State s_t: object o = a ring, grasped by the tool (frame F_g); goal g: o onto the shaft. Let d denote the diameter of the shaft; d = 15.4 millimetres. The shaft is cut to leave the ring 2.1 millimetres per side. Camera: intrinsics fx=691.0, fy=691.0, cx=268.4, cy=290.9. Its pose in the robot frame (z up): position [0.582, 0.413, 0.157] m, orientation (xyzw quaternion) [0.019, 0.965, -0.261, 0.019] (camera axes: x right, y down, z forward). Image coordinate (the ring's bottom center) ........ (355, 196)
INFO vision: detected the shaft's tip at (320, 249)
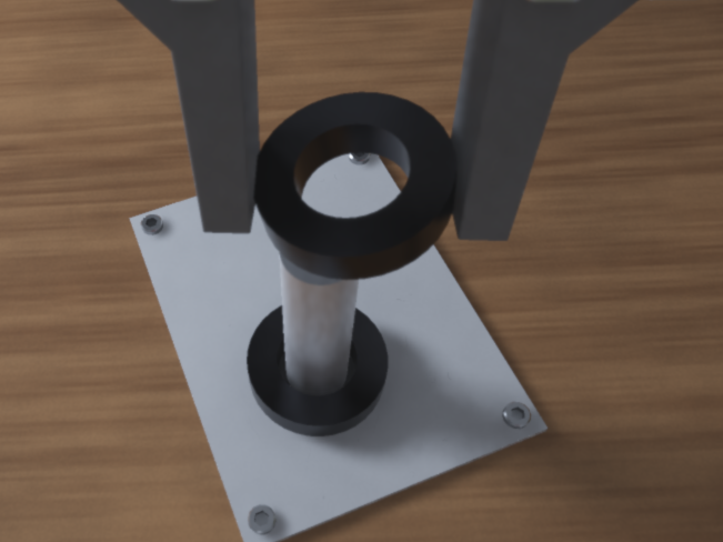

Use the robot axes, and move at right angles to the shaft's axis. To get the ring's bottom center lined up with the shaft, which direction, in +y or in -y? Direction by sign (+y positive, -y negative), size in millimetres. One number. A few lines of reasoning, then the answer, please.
Move right ≈ -5.7 mm, along [-0.99, 0.13, 0.00]
Move away from the camera ≈ -6.9 mm, along [-0.13, -0.99, 0.00]
y: -5.7 × 0.13 + -6.9 × -0.99 = 6.1 mm
Answer: 6.1
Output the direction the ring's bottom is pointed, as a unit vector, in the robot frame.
[-0.16, -0.03, -0.99]
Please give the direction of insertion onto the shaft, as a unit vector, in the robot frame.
[0.00, 0.00, -1.00]
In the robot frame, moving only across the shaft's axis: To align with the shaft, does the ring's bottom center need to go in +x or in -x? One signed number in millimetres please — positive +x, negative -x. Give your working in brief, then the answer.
Move right ≈ -5.7 mm, along [-0.99, 0.13, 0.00]
Move away from the camera ≈ -6.9 mm, along [-0.13, -0.99, 0.00]
x: -5.7 × -0.99 + -6.9 × -0.13 = 6.5 mm
Answer: 6.5
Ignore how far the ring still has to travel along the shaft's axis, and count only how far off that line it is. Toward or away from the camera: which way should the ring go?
Toward the camera
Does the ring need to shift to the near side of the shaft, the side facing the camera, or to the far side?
near
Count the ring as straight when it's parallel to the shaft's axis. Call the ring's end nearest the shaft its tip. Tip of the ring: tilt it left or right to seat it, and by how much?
Left by 9°
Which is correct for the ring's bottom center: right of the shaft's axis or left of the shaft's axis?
right
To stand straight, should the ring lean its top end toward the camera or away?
away
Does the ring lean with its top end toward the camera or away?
toward
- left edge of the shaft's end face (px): (279, 247)
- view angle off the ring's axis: 36°
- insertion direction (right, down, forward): [0.05, 0.50, 0.86]
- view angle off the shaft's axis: 34°
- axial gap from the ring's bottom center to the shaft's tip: 7.6 mm
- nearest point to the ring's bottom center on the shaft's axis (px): (321, 225)
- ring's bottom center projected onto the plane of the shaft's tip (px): (353, 221)
